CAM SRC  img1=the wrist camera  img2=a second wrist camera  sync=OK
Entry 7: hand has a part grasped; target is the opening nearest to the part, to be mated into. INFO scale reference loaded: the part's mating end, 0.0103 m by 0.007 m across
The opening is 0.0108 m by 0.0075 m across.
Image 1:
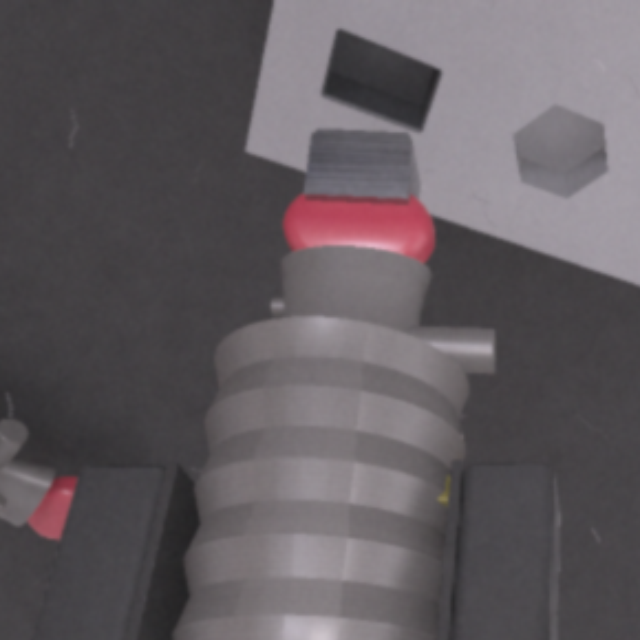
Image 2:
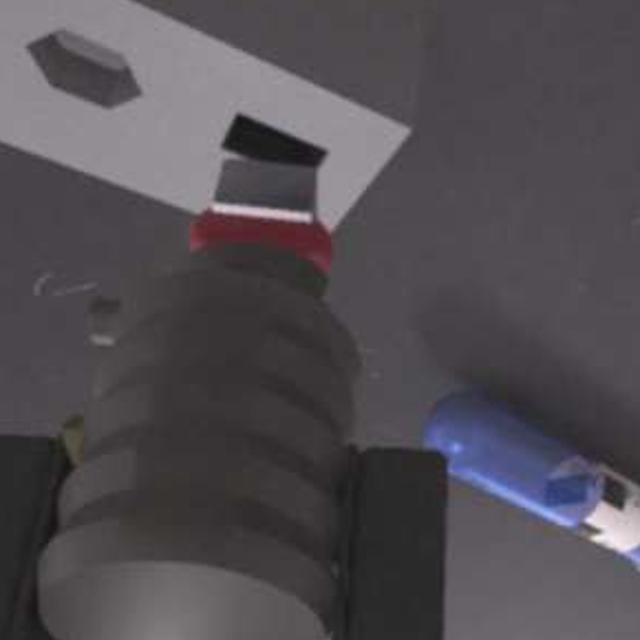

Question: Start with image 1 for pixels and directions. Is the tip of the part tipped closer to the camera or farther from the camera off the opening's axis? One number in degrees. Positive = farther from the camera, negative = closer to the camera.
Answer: -19
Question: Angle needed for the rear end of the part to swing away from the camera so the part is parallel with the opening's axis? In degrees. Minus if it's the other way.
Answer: -19
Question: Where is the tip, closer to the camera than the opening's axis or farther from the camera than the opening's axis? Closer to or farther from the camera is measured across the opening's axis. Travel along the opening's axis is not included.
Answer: Farther
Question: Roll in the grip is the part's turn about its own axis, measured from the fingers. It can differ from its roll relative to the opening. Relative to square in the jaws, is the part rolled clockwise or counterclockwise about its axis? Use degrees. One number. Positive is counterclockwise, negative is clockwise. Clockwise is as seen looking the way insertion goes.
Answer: -4
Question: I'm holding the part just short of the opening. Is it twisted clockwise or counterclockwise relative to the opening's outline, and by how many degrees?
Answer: Counterclockwise, 23 degrees.
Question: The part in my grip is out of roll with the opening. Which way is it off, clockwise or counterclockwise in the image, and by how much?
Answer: Counterclockwise, by 23°.
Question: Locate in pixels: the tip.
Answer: [368, 151]
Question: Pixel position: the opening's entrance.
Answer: [381, 83]
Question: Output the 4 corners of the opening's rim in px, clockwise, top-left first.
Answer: [339, 31], [439, 71], [419, 131], [323, 95]
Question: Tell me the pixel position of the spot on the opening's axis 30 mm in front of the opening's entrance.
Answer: [362, 253]
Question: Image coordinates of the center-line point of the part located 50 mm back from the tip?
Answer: [323, 602]
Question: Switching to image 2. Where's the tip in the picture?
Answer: [273, 186]
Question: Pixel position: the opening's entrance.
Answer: [274, 149]
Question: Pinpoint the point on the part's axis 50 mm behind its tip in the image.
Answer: [202, 555]
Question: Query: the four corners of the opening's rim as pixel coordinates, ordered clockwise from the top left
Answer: [238, 113], [327, 151], [306, 182], [222, 147]
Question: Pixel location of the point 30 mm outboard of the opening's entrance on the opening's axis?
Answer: [229, 375]
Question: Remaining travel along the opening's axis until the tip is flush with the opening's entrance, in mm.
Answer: 7.4 mm
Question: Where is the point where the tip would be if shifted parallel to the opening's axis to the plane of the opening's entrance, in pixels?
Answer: [284, 132]
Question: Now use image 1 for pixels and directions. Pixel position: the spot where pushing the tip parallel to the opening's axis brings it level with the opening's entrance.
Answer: [372, 114]
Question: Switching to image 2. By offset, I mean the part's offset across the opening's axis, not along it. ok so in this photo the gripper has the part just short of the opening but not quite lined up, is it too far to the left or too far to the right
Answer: too far to the right
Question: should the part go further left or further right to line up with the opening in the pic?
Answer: further left
